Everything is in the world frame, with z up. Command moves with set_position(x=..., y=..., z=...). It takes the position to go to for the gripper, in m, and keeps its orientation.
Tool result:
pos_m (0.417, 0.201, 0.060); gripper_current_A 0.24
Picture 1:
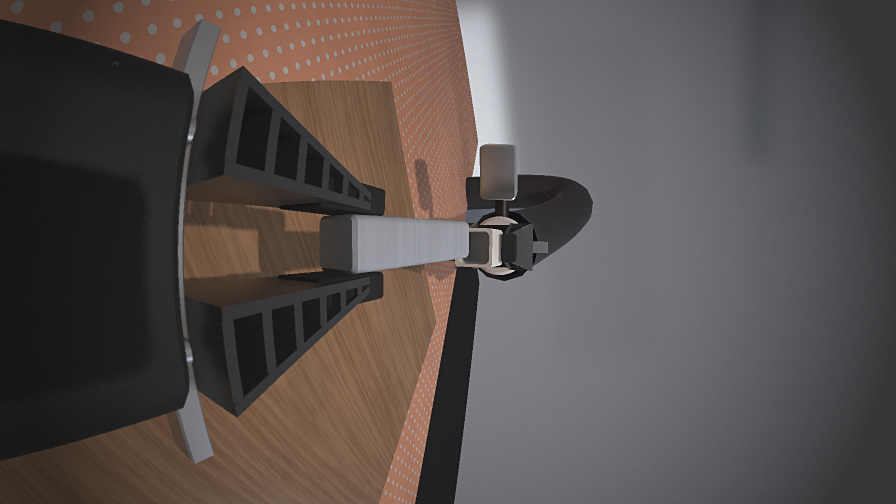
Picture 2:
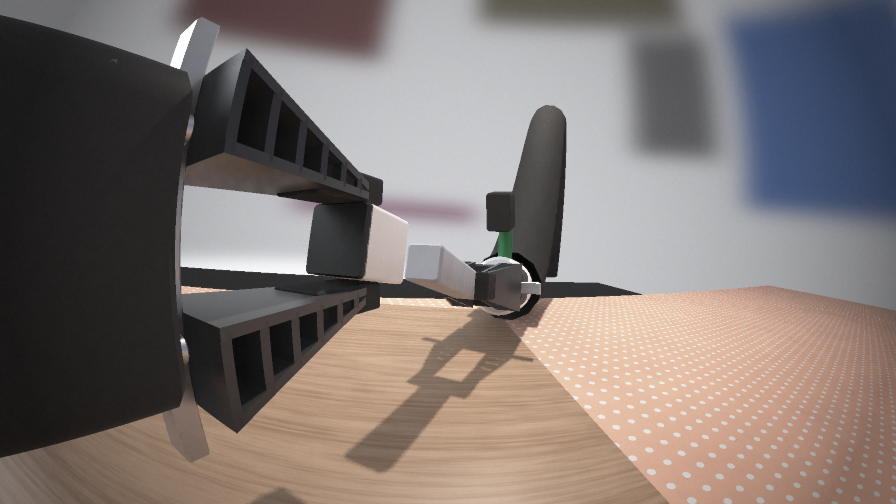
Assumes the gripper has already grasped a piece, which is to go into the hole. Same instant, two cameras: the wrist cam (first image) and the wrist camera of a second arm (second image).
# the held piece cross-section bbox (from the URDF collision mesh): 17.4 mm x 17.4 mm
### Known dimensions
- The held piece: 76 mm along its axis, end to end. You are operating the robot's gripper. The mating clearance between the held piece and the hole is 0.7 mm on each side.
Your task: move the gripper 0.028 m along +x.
set_position(x=0.445, y=0.201, z=0.060)
